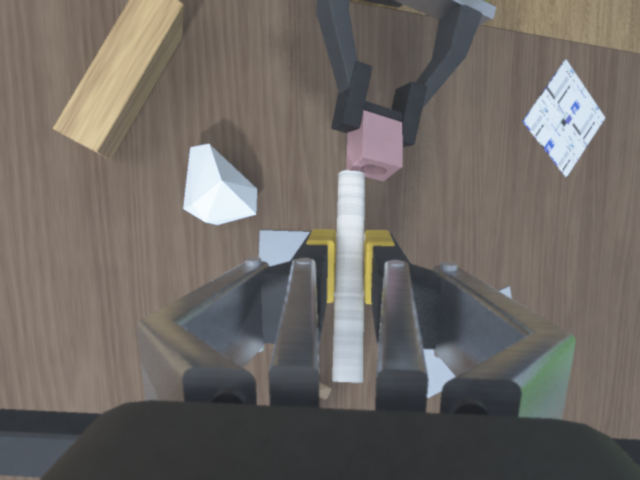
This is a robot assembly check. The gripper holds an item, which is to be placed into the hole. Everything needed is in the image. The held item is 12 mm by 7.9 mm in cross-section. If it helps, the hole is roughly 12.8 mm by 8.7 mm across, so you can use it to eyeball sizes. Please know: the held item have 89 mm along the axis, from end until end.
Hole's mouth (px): [373, 170]
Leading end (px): [351, 175]
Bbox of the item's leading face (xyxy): [338, 170, 364, 179]
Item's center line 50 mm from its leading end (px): [349, 282]
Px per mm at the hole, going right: 2.2
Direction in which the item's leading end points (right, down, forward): [0.04, -0.96, 0.29]
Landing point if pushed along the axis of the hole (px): [351, 166]
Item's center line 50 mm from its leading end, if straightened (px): [347, 282]

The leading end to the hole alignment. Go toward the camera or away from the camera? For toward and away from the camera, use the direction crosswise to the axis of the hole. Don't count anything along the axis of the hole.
Away

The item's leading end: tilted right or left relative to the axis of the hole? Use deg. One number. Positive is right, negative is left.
-1.0

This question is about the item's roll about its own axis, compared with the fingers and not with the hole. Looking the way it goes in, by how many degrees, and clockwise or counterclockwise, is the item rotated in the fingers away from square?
It's rotated 9.2° clockwise away from square.

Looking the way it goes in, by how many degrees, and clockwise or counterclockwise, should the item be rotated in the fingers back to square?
It should be rotated 9.2° counterclockwise back to square.

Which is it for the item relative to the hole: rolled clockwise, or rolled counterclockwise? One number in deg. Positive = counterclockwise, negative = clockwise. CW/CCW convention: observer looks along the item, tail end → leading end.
16.3

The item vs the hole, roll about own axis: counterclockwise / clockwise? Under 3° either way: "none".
Counterclockwise
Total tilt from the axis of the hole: 1.2°
